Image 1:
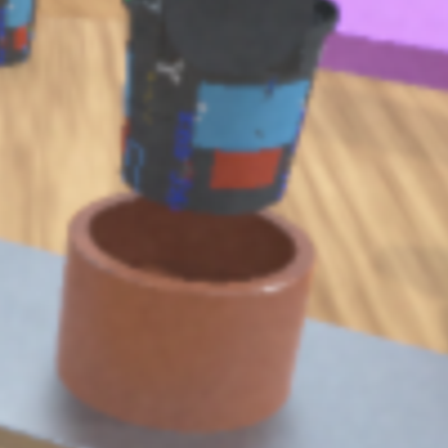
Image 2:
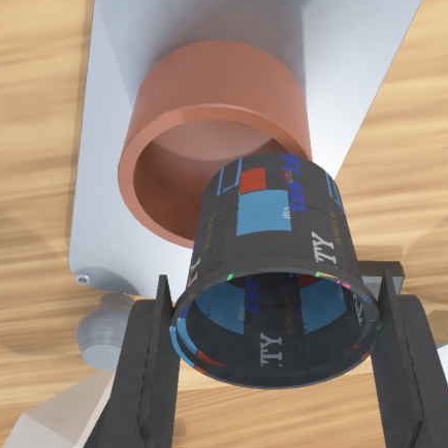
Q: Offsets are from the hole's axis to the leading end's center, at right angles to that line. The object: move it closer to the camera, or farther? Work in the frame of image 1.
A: Closer
